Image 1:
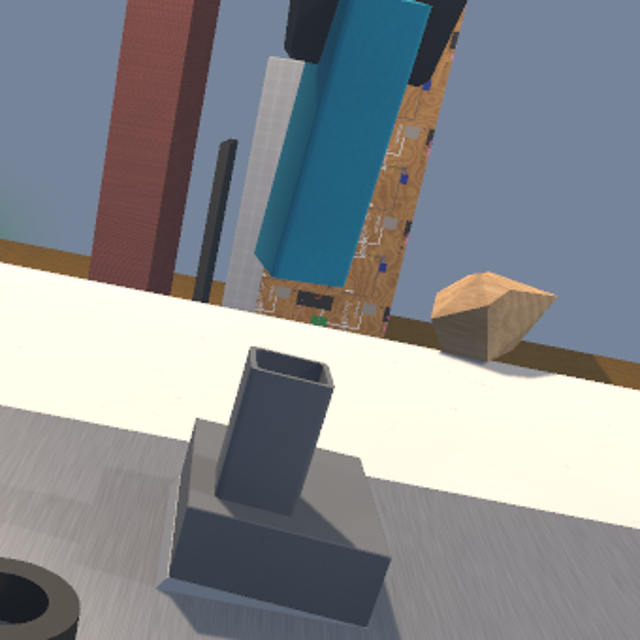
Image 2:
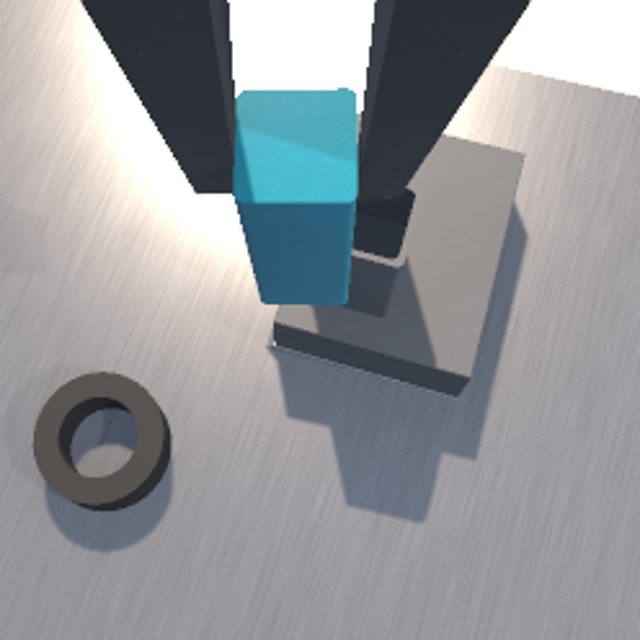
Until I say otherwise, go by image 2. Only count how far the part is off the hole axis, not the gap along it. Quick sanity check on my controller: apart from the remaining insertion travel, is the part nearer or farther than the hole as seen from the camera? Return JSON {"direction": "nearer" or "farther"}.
{"direction": "nearer"}
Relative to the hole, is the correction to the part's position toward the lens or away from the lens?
Away from the lens
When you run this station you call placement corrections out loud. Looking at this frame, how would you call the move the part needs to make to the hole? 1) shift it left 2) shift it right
2
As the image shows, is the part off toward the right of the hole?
No
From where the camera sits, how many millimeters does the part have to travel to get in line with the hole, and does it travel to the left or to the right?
12.8 mm, to the right
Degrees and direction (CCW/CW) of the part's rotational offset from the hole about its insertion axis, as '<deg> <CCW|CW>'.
15 CCW
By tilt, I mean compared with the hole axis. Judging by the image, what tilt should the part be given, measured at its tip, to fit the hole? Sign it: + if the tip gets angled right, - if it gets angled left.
-2°
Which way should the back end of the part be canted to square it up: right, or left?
It should be canted right.
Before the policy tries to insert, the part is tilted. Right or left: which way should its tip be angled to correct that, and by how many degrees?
Left, 2 degrees
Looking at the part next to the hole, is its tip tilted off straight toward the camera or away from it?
Its tip is tilted off away from the camera.
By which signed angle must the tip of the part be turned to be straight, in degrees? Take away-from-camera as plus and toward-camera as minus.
-6°
